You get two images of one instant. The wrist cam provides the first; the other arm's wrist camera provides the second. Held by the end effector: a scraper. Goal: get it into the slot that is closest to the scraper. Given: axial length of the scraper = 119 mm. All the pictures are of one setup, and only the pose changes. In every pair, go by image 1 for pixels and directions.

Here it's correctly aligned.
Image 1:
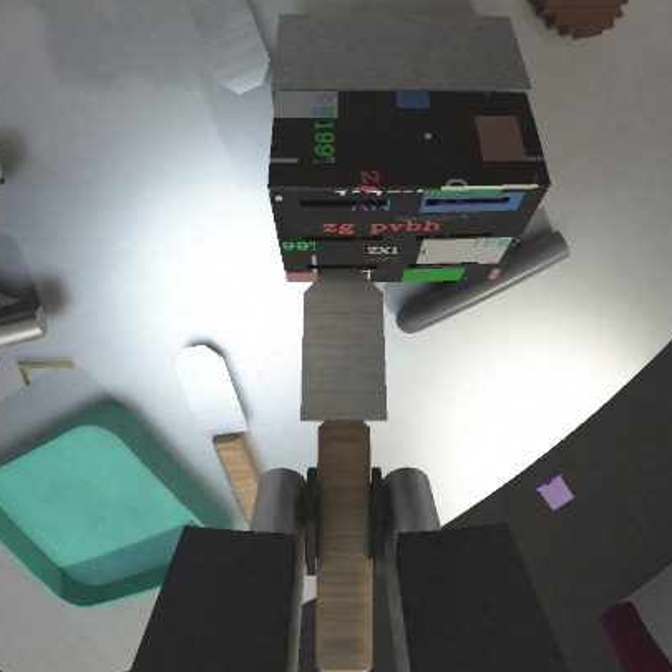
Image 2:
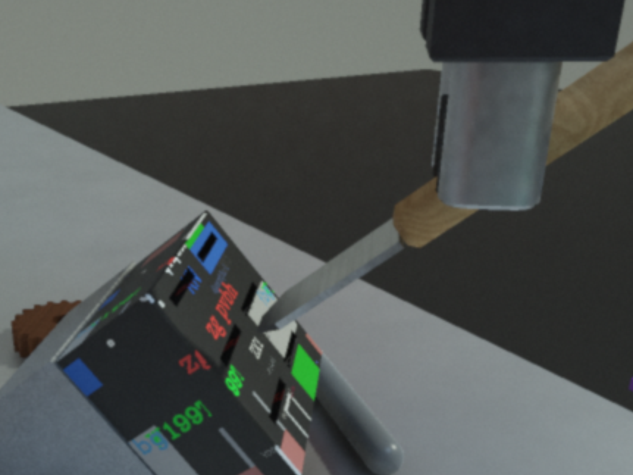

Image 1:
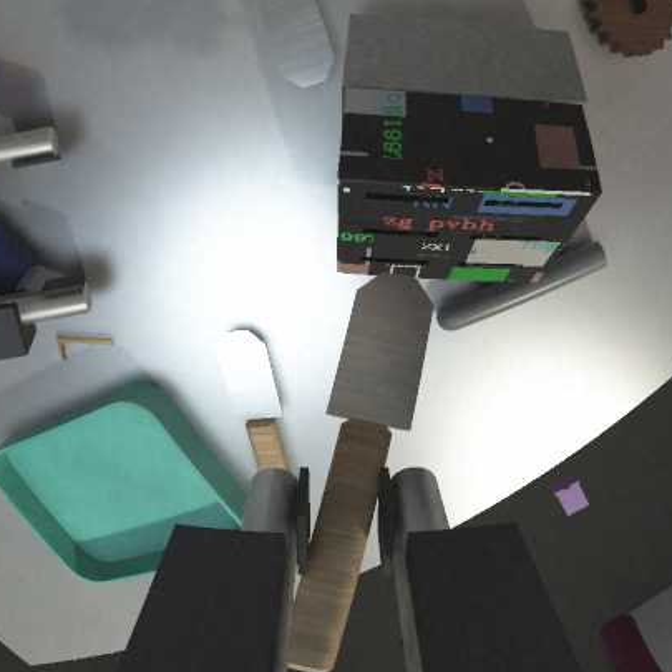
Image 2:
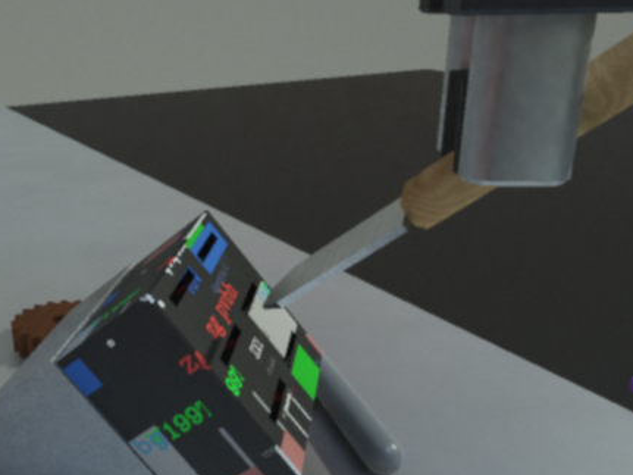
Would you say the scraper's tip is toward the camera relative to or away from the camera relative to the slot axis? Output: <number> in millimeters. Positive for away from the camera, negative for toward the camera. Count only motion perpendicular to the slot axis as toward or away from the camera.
-4.9

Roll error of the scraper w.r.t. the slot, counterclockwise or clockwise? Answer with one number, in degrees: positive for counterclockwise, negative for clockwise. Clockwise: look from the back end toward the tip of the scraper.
0

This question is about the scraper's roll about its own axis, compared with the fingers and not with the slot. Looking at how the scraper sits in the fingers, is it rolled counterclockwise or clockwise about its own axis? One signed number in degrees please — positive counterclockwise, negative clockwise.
0

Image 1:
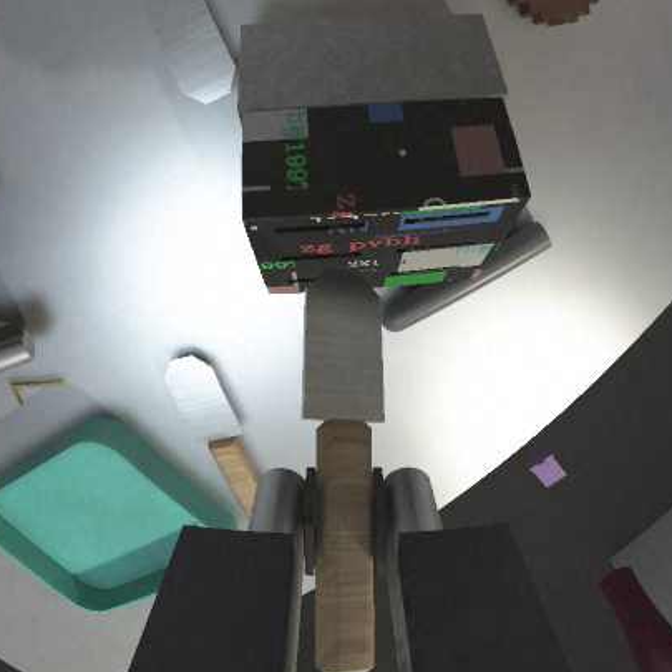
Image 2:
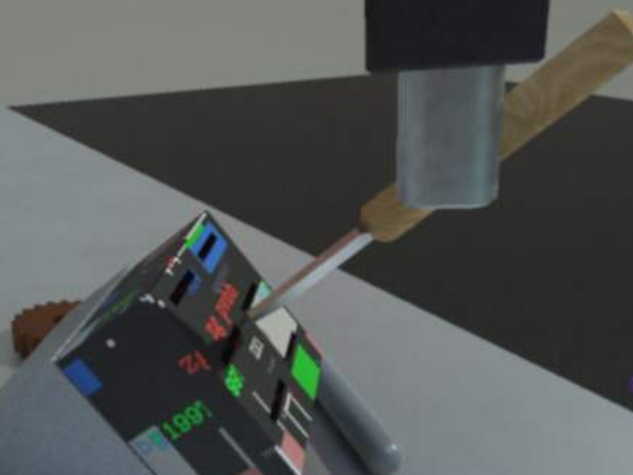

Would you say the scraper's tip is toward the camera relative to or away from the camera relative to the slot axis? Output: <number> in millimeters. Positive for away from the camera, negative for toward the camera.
-0.8

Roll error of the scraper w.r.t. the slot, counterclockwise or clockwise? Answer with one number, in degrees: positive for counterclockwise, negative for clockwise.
-20

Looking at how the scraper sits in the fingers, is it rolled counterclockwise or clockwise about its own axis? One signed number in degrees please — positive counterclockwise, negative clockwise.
-20

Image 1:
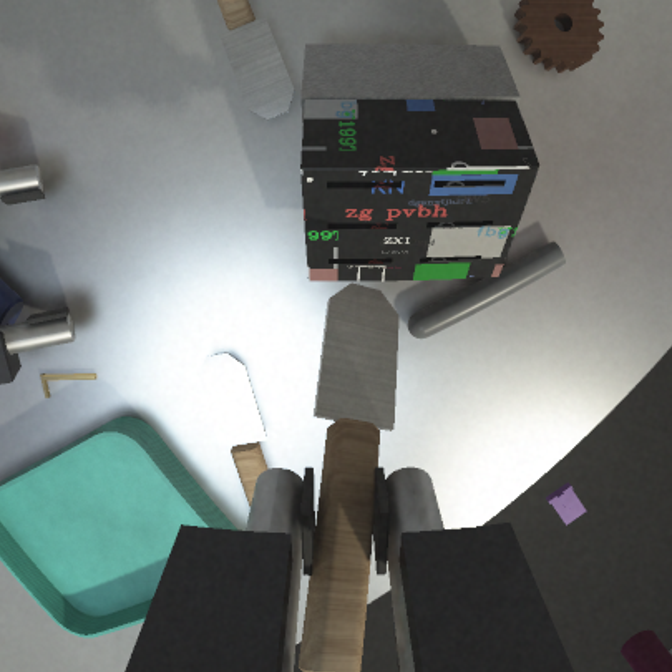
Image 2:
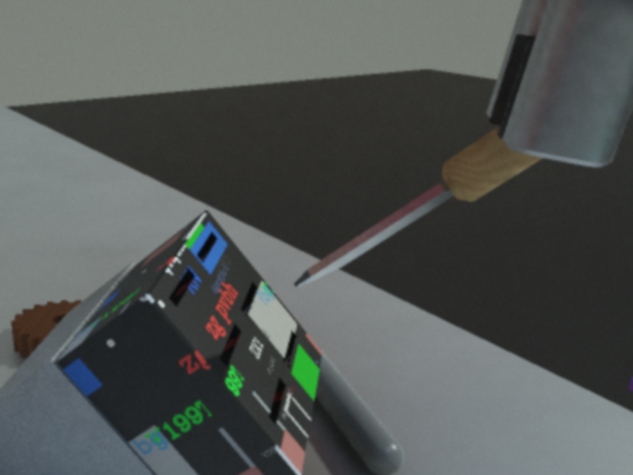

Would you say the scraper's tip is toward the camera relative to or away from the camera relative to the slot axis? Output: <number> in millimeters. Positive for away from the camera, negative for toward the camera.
-3.3

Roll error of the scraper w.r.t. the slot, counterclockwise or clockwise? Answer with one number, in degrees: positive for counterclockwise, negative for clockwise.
-20

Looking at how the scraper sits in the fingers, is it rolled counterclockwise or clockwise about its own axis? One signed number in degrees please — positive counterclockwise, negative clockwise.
-20

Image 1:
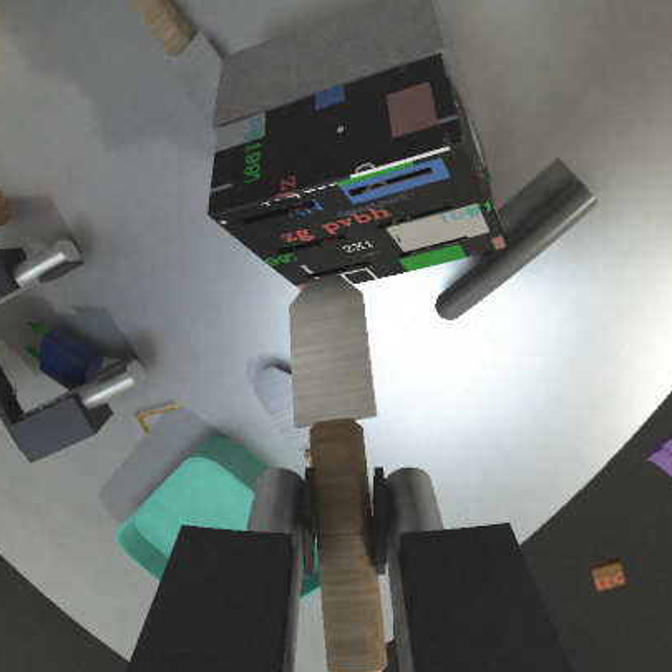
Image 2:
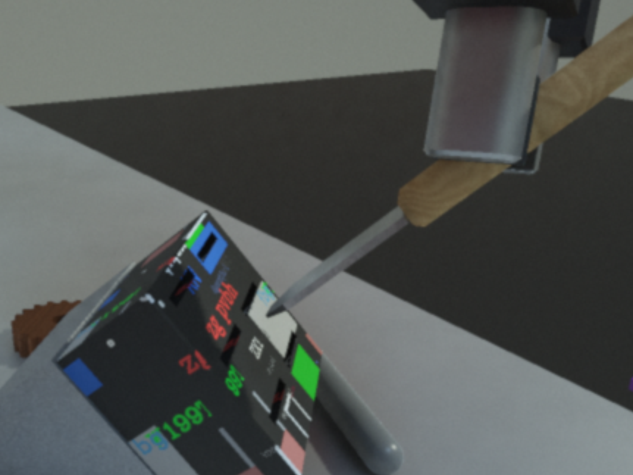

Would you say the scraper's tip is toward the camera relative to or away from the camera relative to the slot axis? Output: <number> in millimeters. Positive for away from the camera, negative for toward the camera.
-2.4

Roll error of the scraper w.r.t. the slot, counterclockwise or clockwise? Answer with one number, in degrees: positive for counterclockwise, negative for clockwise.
-6

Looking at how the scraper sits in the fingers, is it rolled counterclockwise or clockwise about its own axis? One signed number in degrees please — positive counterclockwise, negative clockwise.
18

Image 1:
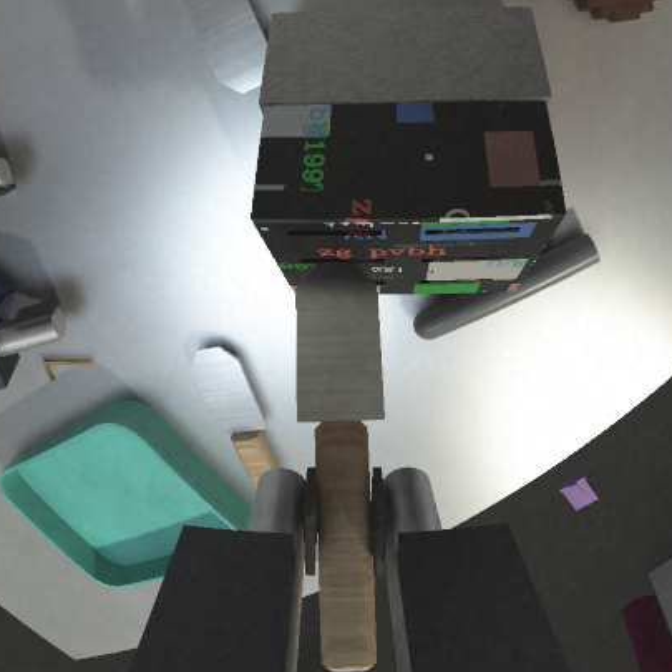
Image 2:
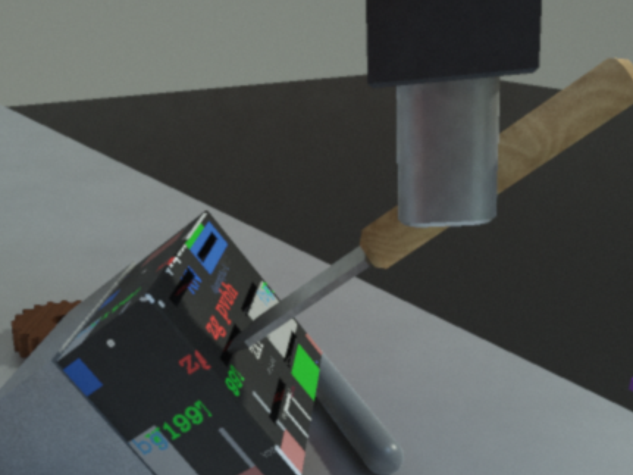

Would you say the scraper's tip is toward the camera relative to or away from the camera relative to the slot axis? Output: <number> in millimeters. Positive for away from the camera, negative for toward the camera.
0.3

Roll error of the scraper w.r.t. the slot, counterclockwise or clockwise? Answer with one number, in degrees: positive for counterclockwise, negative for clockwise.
-5

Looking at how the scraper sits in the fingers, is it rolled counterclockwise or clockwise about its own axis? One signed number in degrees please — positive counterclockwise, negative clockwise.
0
